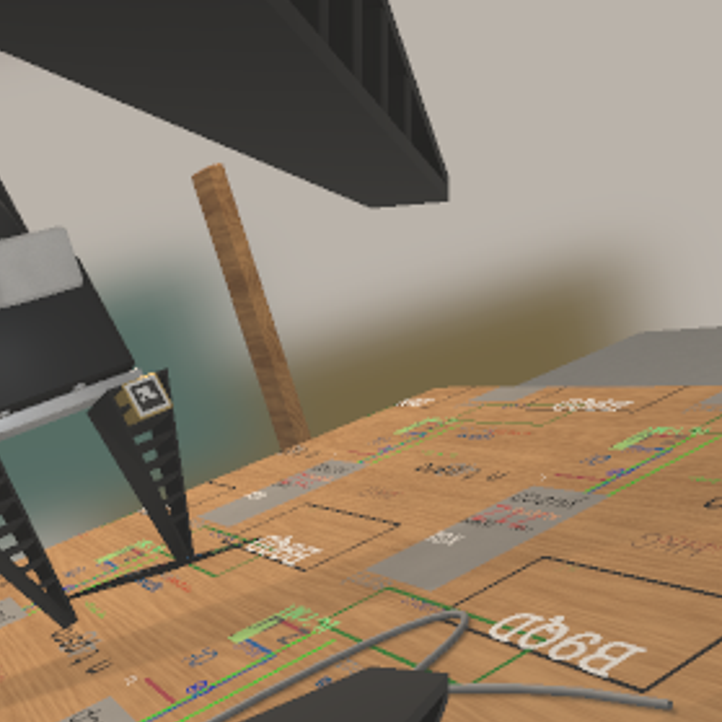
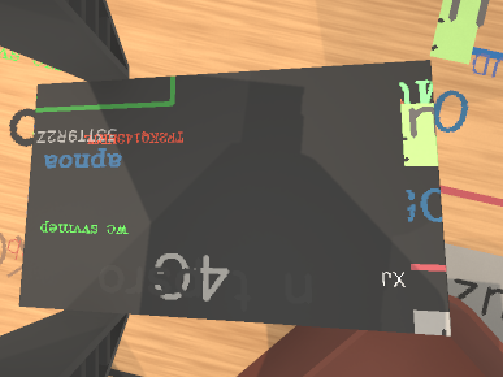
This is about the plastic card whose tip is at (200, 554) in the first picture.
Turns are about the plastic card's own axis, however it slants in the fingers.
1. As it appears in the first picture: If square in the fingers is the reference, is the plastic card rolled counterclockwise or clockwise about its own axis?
Clockwise
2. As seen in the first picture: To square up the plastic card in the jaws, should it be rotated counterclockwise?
Yes
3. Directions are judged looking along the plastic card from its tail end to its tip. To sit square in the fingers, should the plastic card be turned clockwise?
Yes
